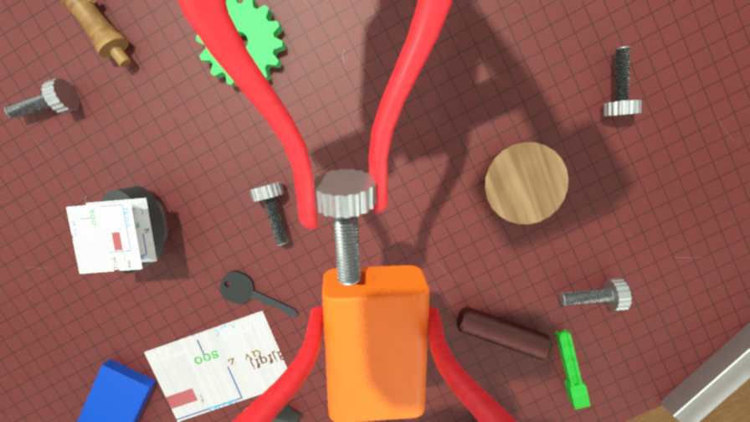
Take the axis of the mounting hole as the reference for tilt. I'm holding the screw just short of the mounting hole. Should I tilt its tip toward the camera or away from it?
Toward the camera.

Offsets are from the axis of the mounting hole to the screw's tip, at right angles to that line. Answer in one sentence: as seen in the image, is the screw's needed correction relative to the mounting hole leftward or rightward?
Its needed correction is rightward.

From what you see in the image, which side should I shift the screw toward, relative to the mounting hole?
The right

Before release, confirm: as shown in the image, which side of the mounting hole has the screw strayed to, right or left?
Left

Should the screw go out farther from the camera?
Yes

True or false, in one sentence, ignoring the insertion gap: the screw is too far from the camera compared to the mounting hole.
False, it is not too far from the camera.

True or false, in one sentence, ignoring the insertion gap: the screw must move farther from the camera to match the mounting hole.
True, it must move farther from the camera.
